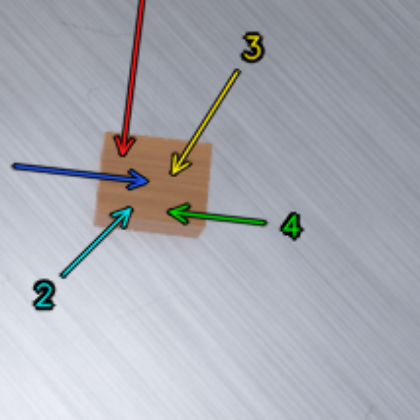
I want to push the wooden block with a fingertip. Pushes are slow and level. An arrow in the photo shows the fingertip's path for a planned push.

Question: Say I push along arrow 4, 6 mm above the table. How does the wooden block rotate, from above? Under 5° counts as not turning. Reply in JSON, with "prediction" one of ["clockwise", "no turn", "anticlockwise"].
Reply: {"prediction": "clockwise"}
